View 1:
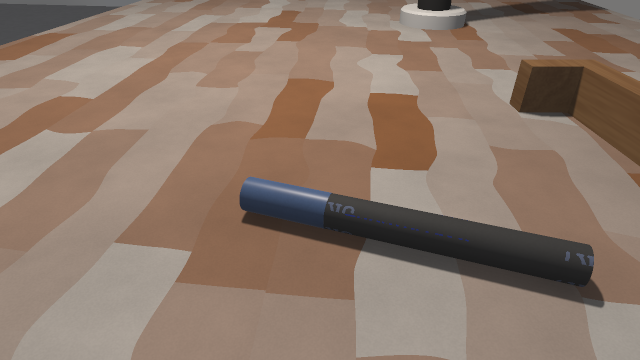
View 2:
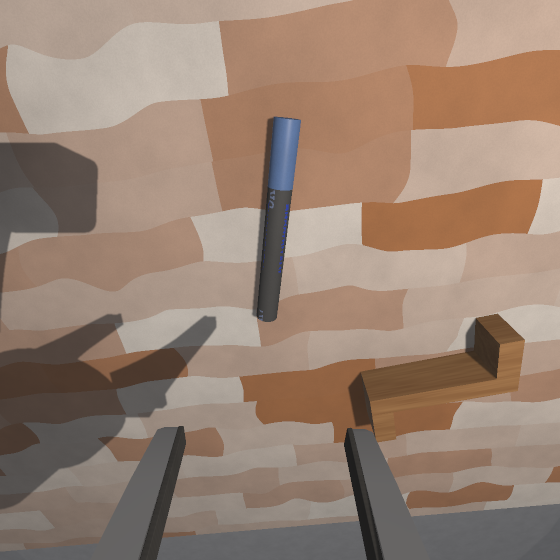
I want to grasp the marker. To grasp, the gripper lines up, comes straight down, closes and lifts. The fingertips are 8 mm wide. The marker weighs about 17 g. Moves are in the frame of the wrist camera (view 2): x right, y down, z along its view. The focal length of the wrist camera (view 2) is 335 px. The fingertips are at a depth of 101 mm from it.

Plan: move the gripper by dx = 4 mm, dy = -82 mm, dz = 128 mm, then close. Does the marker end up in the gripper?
Yes
